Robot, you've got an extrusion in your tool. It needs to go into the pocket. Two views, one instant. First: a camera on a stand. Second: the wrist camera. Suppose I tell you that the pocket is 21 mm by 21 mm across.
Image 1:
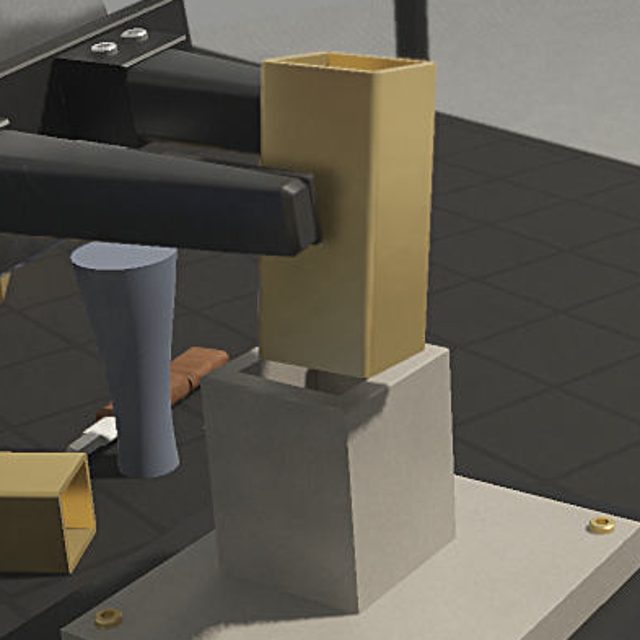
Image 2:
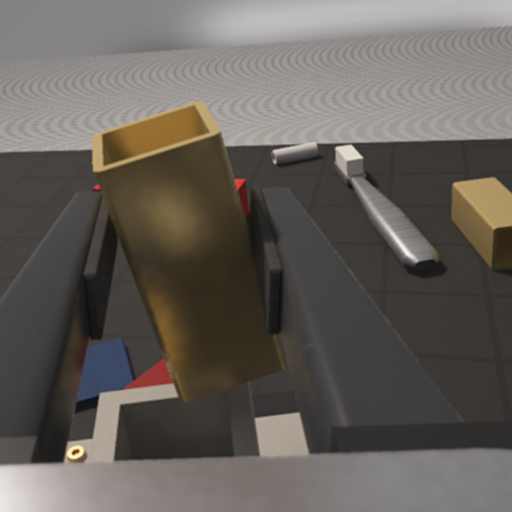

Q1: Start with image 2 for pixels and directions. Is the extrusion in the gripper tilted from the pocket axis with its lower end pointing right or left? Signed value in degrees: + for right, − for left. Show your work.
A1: Lower end at (224,352)
30 mm back along its center line: (179,215)
If it were straight, that would be at (202,211)
The difference has a component of 24.0 px left
At about 5.87 px/mm, that's 24.0 / 5.87 = 4.1 mm
Its top leans asin(4.1 / 30) = 8° that way, so its lower end points right
Answer: 8

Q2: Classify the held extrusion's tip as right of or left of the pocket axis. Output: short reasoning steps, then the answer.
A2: Lower end at (224,352), pocket at (173,437)
Gap along the axis ≈ 7.8 mm
Pushed straight in, it lands at (228,385)
Its miss has a component of 63.8 px right
Scale that way ≈ 5.38 px/mm
Offset = 63.8 / 5.38 = 11.9 mm
Answer: right

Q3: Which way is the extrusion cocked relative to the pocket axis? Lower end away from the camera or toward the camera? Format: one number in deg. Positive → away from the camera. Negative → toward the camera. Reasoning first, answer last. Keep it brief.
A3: If it were straight, the extrusion would be seen about 52° from end-on
It's seen about 53° from end-on
Its top leans 53 - 52 = 1° away from the camera, so its lower end points toward the camera
Answer: -1

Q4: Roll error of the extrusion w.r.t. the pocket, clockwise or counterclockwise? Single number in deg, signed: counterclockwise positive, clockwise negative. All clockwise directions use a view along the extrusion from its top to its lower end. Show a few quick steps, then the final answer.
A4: Across its lower end, its midline runs from (173,369) to (274,336)
Matched to the pocket, that would run from (173,365) to (275,340)
So it's rolled about 7° counterclockwise
Answer: 7

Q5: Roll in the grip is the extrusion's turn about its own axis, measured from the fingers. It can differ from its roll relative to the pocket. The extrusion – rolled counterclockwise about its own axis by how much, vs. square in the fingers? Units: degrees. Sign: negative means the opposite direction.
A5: 7

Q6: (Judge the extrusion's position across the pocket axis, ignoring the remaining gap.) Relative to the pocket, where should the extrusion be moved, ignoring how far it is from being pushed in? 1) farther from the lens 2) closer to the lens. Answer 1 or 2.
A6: 2
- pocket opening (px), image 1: (326,361)
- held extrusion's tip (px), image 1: (342,353)
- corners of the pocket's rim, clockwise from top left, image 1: (237,371), (314,330), (413,351), (339,396)
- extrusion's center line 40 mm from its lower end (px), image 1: (349,97)
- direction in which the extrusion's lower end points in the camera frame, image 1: [-0.05, 0.96, 0.28]
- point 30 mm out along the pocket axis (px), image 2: (144,296)
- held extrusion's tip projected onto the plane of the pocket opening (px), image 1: (345,398)

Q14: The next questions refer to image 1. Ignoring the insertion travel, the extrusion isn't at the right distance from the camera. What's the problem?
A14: It's too close to the camera.

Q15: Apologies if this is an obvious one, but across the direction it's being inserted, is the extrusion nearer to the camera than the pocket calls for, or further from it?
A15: nearer

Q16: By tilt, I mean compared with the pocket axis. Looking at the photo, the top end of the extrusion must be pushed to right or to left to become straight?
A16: left

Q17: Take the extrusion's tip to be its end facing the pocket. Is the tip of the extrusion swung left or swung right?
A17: It's swung left.
